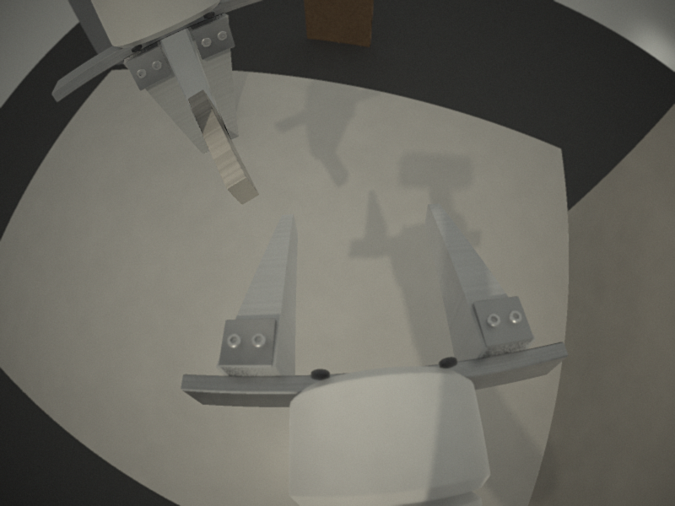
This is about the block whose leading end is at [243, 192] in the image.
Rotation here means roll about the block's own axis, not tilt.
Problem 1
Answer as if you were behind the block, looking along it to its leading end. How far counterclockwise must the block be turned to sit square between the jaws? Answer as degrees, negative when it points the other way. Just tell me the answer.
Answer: +8

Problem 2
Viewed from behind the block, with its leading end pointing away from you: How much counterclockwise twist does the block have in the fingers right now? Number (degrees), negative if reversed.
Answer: -8

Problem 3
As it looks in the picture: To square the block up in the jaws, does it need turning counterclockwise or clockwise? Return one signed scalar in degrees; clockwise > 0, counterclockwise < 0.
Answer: +8

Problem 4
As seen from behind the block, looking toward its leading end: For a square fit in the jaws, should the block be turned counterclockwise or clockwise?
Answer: Counterclockwise
